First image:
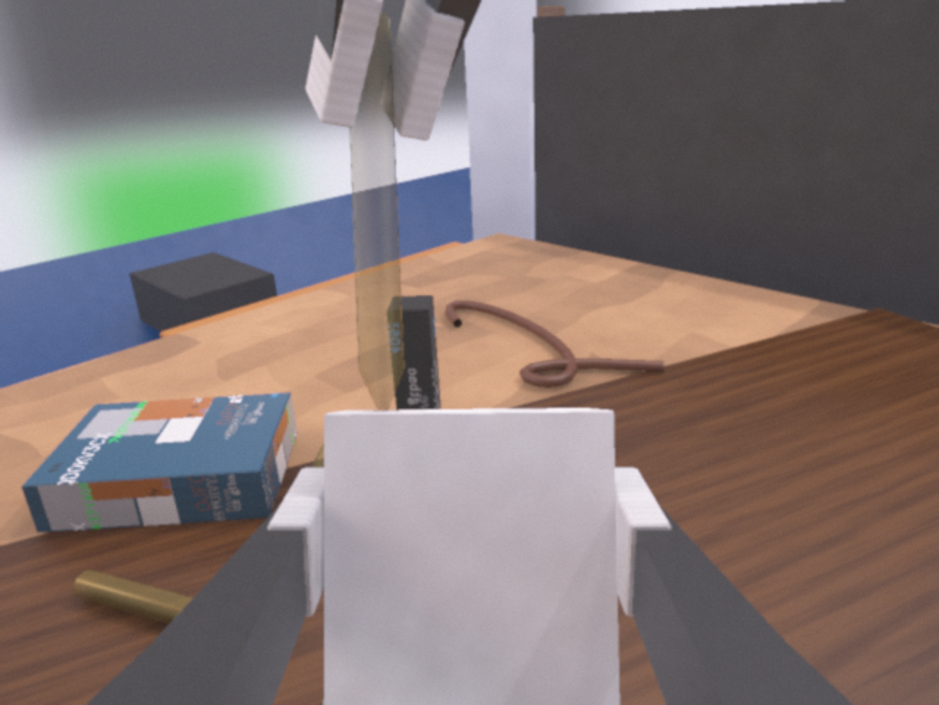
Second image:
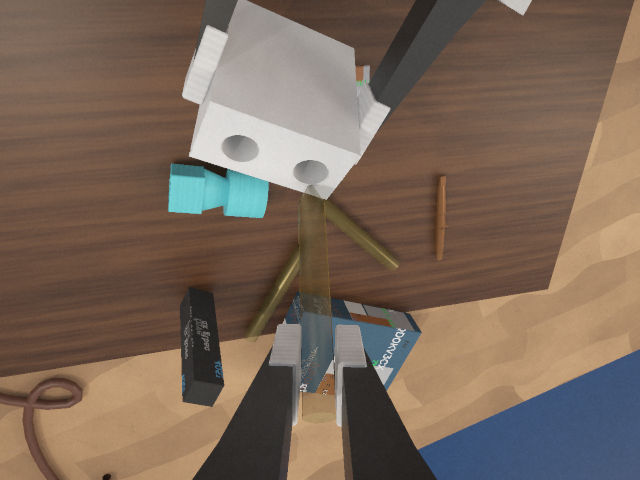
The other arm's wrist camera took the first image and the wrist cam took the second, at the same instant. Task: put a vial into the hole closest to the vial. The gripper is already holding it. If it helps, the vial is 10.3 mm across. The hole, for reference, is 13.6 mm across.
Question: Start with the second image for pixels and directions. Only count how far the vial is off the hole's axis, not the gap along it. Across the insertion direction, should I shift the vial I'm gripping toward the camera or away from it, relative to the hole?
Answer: I should shift it toward the camera.
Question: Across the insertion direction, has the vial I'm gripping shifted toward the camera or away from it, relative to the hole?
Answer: It has shifted away from the camera.
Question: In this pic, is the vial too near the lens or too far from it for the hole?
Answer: Too far
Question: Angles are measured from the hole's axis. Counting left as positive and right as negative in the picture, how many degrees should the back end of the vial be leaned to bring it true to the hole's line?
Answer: 2.5°
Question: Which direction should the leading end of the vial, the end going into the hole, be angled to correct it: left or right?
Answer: right
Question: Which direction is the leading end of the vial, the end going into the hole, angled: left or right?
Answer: left
